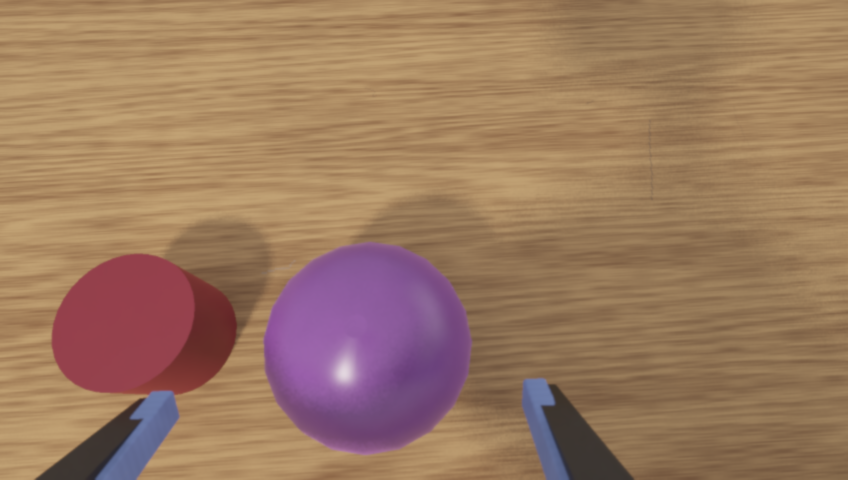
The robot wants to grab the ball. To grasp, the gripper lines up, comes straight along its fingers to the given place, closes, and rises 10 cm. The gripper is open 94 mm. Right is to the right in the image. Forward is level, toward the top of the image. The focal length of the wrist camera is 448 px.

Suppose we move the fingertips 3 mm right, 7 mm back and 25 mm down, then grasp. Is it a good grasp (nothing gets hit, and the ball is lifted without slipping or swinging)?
No

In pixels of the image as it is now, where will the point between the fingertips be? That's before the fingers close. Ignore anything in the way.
(369, 422)

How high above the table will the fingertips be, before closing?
26 mm
